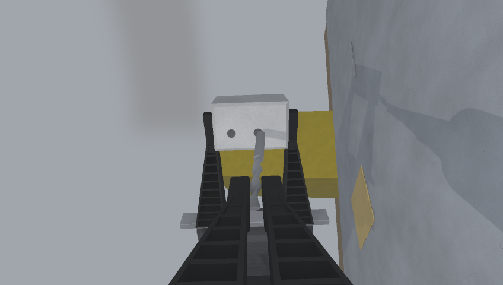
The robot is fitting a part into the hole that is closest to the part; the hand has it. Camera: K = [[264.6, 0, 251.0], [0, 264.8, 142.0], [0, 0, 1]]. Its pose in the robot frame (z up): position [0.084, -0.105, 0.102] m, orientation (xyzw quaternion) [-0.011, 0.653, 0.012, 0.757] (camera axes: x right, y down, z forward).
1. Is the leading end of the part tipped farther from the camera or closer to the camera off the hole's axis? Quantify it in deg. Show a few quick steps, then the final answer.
If it were straight, the part would be seen about 17° from end-on
It's seen about 26° from end-on
Its rear end leans 26 - 17 = 9° farther from the camera, so its leading end points closer to the camera
=> closer, 9°
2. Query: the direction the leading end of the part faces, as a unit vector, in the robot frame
[0.89, -0.44, 0.06]
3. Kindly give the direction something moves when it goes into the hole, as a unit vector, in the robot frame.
[0.95, -0.29, 0.14]
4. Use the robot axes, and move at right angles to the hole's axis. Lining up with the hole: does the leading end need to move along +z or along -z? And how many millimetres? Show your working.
Move right ≈ -1.8 mm, along [0.12, -0.09, -0.99]
Move farther from the camera ≈ -0.1 mm, along [0.30, 0.95, -0.05]
z: -1.8 × -0.99 + -0.1 × -0.05 = 1.8 mm
=> +z, 1.8 mm
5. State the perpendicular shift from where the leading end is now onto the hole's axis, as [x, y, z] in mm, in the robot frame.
[-0.2, 0.1, 1.8]
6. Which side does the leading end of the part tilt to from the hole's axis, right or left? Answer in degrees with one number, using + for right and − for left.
5
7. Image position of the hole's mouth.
[258, 132]
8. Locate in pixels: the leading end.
[260, 134]
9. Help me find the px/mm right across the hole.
1.5
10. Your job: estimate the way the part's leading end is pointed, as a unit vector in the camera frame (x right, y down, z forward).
[0.07, -0.47, 0.88]
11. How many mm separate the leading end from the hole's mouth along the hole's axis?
3.1 mm
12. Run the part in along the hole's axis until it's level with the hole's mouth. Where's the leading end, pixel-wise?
[260, 132]
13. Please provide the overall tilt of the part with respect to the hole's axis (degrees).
10°
